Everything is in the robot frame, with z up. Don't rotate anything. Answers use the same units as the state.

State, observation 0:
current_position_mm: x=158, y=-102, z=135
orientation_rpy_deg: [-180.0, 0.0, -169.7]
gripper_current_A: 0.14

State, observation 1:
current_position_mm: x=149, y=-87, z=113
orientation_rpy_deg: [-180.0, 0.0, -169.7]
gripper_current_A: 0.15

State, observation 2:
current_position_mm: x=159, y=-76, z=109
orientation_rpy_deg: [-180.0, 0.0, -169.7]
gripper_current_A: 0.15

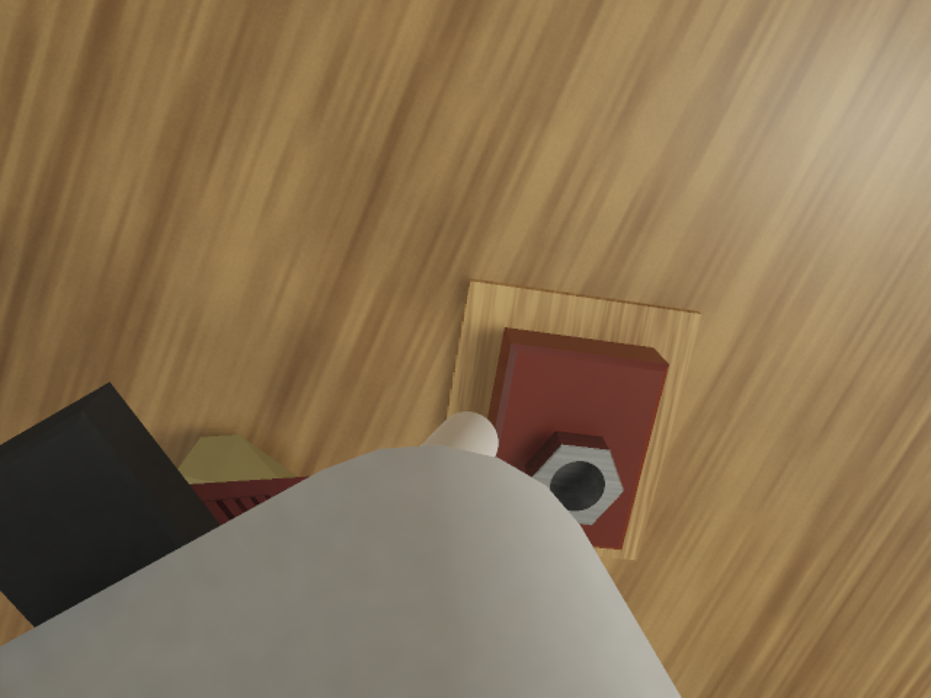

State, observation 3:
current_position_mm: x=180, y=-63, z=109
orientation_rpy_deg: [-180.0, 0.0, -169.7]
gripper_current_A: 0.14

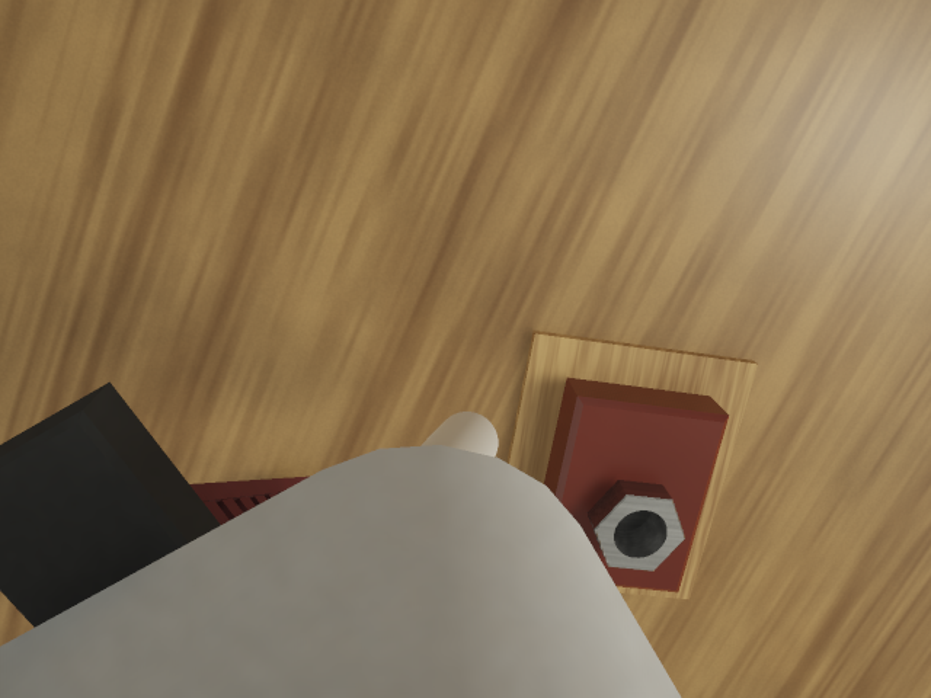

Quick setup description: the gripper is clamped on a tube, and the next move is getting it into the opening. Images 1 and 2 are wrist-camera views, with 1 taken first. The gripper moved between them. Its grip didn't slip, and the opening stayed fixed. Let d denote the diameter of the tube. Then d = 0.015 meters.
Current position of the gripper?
x=180, y=-63, z=109
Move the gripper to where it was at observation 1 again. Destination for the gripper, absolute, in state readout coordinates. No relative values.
x=149, y=-87, z=113
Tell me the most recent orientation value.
[-180.0, 0.0, -169.7]
